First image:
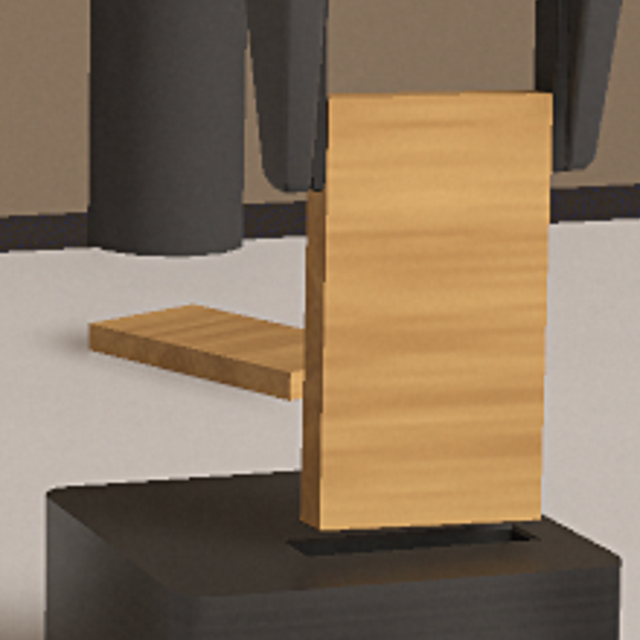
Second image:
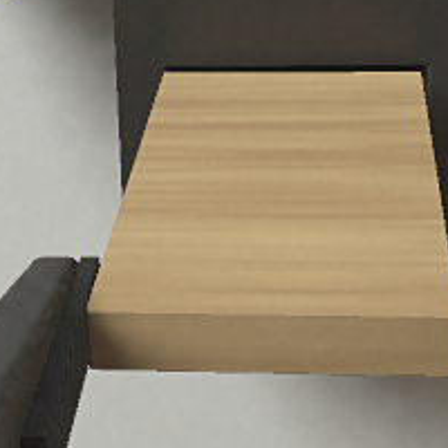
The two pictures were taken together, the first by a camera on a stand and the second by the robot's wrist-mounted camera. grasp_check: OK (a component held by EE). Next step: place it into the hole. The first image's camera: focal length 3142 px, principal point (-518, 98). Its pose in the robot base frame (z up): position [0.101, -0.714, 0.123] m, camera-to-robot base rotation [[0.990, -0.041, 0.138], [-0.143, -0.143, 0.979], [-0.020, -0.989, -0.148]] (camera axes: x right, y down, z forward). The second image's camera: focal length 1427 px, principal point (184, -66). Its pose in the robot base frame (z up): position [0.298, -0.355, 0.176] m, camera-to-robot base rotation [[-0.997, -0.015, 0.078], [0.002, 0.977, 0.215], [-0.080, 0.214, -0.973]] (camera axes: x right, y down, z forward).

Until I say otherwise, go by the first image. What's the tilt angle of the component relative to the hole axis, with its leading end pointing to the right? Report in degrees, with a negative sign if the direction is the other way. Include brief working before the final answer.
Leading end at (420, 521)
50 mm back along its center line: (428, 181)
If it were straight, that would be at (428, 184)
The difference has a component of 0.2 px to the right
At about 7.24 px/mm, that's 0.2 / 7.24 = 0.0 mm
Its tail end leans asin(0.0 / 50) = 0° that way
So: 0
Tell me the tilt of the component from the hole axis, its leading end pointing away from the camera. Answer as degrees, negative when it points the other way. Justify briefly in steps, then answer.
If it were straight, the component would be seen about 74° from end-on
It's seen about 77° from end-on
Its tail end leans 77 - 74 = 3° further from the camera, so its leading end points nearer to the camera
So: -3
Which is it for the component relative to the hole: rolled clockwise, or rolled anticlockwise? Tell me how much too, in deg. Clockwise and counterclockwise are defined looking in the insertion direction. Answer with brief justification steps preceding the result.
Across its leading end, its midline runs from (309, 526) to (529, 516)
Matched to the hole, that would run from (309, 526) to (529, 516)
So it's rolled about 0°
So: 0 deg
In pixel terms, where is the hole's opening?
(411, 540)
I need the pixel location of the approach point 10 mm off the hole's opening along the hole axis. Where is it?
(413, 473)
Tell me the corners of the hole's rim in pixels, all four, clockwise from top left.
(288, 541), (511, 525), (535, 538), (309, 555)
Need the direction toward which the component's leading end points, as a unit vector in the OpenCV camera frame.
[0.00, 1.00, 0.10]
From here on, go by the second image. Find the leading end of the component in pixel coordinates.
(291, 94)
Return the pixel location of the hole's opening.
(297, 94)
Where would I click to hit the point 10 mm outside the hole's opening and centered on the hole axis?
(296, 119)
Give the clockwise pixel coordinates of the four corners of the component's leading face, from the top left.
(164, 72), (420, 71), (420, 116), (166, 116)
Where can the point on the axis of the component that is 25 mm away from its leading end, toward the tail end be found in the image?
(285, 172)
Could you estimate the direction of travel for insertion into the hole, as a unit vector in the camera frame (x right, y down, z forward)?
[0.08, -0.21, 0.97]
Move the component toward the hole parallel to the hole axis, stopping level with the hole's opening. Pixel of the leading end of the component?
(291, 86)
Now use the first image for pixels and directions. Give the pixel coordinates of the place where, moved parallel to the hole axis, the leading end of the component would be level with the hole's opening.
(419, 541)
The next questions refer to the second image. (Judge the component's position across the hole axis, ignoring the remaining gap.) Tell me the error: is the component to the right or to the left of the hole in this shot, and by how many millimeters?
To the left, 0.7 millimeters
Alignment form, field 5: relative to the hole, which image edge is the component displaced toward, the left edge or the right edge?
Left edge
